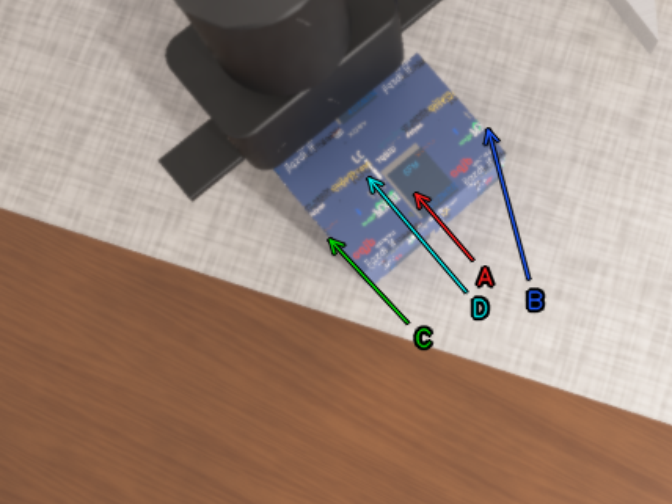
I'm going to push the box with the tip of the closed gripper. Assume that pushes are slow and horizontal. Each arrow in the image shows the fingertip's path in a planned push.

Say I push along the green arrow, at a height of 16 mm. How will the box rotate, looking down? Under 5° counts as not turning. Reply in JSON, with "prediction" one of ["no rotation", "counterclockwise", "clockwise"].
{"prediction": "clockwise"}
